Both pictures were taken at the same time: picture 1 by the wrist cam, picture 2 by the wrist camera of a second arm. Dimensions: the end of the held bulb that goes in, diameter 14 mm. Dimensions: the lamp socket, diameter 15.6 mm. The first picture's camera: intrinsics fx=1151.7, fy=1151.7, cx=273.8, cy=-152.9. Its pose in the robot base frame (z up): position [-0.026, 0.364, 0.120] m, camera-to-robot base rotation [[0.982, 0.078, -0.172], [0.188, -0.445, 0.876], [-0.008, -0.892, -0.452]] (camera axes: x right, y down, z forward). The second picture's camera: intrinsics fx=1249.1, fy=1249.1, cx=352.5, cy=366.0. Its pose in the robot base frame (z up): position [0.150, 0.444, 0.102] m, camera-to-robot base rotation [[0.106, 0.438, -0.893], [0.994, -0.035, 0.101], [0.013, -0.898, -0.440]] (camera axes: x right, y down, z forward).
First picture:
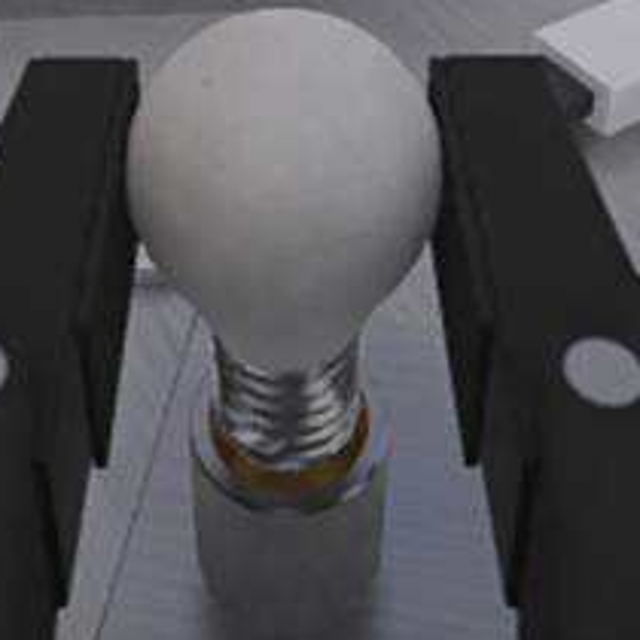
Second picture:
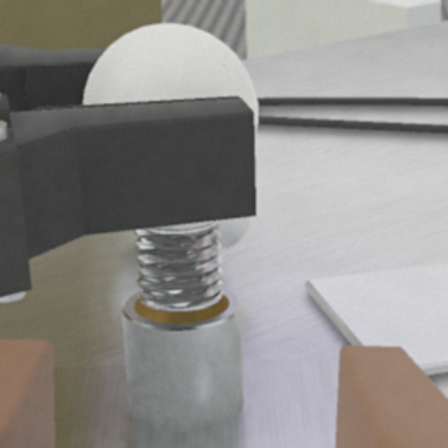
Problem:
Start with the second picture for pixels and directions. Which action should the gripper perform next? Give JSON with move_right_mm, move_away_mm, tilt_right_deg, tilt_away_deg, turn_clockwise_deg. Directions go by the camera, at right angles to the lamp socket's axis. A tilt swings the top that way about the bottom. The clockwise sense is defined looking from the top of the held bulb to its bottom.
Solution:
{"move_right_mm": 0.1, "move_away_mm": -0.1, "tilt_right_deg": 0, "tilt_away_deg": 0, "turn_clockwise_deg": 0}
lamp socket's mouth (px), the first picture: [288, 416]
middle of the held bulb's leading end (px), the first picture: [287, 408]
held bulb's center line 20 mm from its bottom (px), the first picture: [285, 255]
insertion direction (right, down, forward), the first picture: [0.01, 0.89, 0.45]
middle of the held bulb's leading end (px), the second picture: [181, 296]
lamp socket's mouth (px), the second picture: [181, 304]
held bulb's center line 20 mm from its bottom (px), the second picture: [174, 178]
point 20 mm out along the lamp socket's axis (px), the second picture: [175, 186]
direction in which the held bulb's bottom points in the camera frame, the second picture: [-0.01, 0.90, 0.43]
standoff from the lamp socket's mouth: 1.3 mm
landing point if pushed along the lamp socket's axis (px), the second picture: [181, 304]
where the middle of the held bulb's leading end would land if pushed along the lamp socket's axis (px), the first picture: [287, 417]
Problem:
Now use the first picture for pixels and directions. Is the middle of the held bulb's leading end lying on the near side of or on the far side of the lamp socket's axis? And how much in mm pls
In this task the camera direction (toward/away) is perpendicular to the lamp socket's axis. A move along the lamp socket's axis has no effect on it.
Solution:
0.0 mm
